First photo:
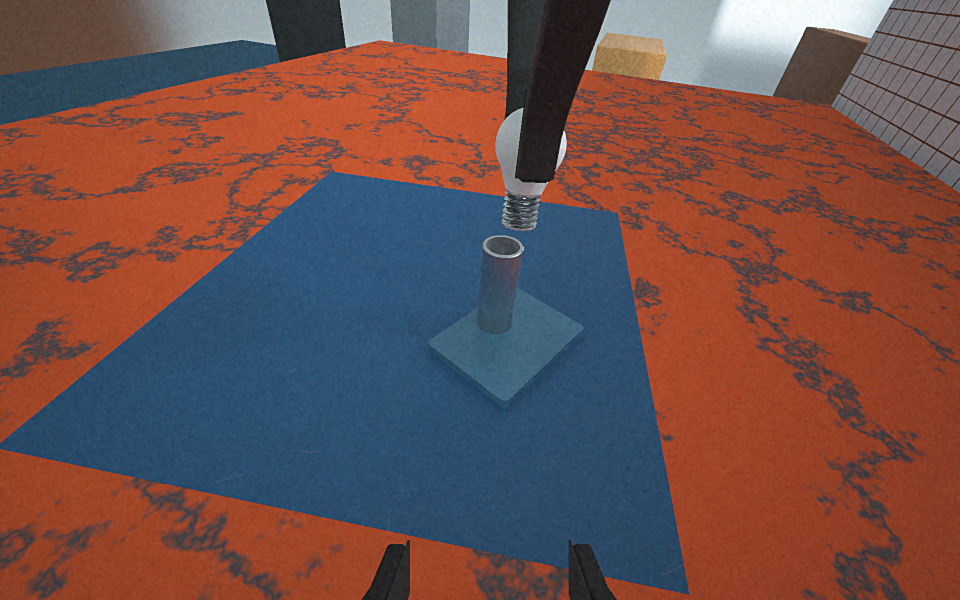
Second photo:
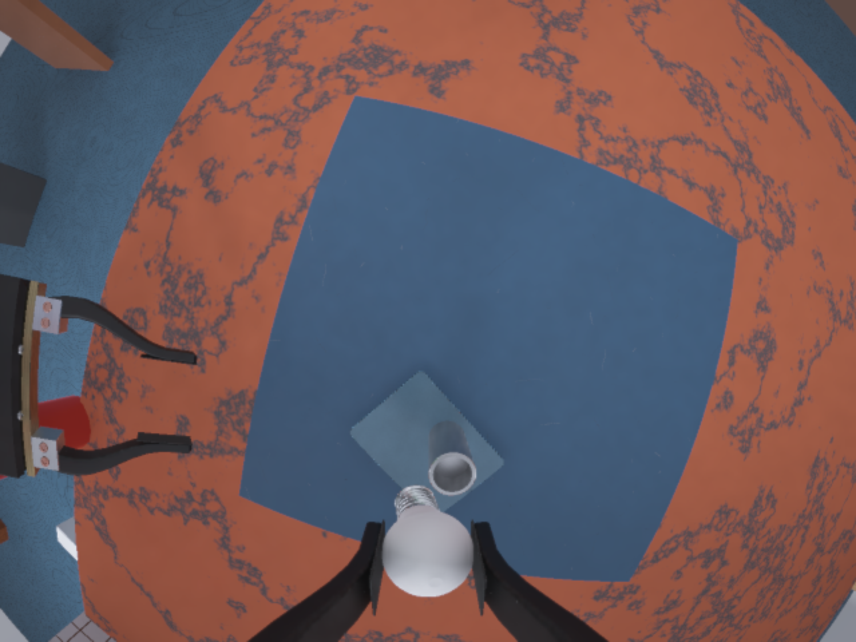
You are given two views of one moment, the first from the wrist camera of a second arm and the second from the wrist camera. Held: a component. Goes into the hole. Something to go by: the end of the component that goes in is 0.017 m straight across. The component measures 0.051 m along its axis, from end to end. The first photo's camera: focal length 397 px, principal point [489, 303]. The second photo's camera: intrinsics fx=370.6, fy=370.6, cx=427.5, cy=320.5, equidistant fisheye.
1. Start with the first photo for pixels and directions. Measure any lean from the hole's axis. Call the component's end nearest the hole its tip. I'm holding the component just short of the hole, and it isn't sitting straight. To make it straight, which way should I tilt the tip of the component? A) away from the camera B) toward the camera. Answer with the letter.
A

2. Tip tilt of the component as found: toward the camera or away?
As found, the tip is tilted 9° toward the camera.

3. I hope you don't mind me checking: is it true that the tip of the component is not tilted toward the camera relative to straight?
No

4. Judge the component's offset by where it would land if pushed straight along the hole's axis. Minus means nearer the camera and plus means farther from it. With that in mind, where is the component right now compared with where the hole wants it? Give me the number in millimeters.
-15.9 mm

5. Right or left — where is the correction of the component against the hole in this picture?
Left

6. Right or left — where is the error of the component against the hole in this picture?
Right

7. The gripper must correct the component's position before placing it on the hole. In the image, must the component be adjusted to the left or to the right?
To the left
